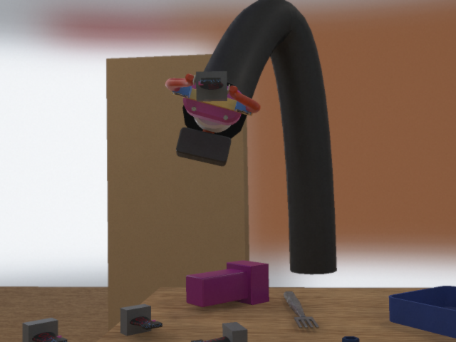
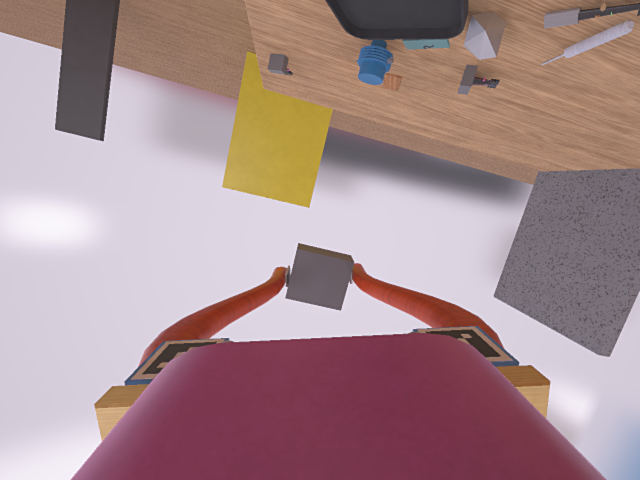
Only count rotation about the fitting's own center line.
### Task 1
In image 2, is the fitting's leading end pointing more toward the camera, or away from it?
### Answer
Away

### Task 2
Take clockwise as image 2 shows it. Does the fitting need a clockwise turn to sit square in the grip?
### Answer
No

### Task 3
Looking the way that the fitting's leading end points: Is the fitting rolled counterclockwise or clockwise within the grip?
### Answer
Clockwise
